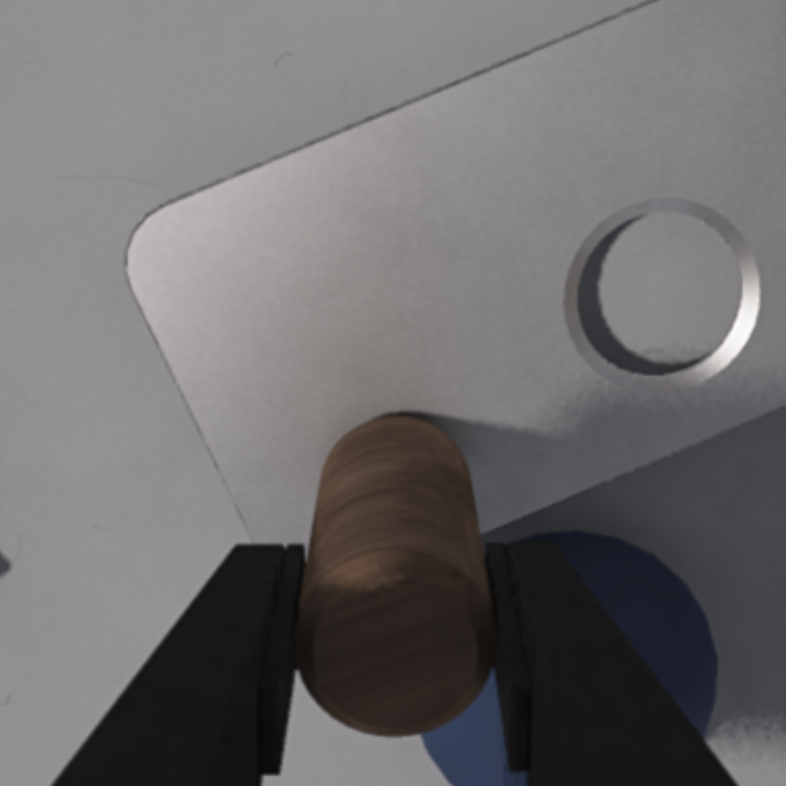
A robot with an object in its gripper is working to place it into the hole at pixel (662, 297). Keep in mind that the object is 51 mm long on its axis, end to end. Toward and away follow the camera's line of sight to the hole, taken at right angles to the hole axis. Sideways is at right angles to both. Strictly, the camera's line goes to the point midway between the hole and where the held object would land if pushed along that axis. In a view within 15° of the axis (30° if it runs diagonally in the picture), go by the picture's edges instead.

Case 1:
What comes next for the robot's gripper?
Swing the object's tail end 3° right and 3° away from the camera, pivoting on its tip. Move the object 43.0 mm right and 3.5 mm toward the camera. Then guide it straight in.

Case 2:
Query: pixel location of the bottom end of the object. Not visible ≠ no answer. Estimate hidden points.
(395, 484)

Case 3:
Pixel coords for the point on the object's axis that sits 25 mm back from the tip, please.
(395, 555)

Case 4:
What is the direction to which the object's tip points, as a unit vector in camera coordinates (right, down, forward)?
[-0.05, -0.21, 0.98]

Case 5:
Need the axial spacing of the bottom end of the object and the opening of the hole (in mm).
1.7

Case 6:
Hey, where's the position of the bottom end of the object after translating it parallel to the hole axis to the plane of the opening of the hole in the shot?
(394, 480)
